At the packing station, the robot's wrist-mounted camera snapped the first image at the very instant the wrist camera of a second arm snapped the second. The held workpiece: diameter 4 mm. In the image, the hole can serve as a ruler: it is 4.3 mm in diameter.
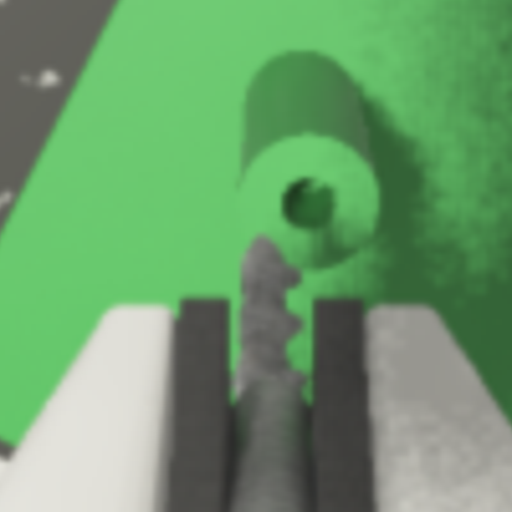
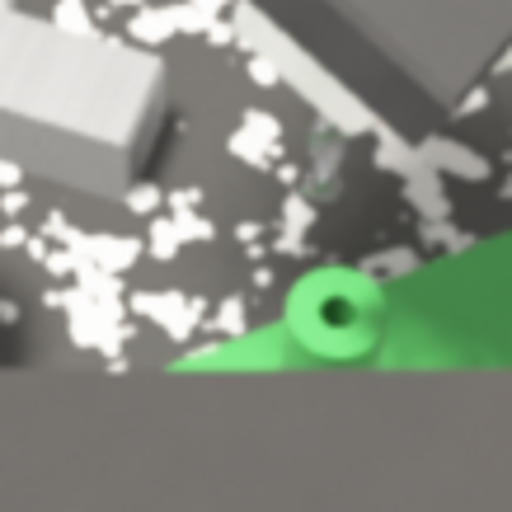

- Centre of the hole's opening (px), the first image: (308, 204)
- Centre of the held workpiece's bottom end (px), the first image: (271, 261)
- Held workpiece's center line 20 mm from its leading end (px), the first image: (271, 360)
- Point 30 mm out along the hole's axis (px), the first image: (316, 320)
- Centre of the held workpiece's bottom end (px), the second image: (318, 193)
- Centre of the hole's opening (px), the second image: (337, 312)
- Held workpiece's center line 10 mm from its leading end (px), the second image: (326, 138)
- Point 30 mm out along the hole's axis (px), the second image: (361, 165)
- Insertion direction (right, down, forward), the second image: [0.01, 0.54, 0.84]
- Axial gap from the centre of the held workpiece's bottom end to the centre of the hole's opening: 26 mm
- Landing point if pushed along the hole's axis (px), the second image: (302, 316)
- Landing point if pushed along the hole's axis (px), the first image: (271, 170)

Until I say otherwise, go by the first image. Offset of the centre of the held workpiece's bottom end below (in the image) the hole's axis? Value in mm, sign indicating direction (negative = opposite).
-3

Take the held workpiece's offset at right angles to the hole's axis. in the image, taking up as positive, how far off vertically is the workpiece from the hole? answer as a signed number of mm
+3 mm
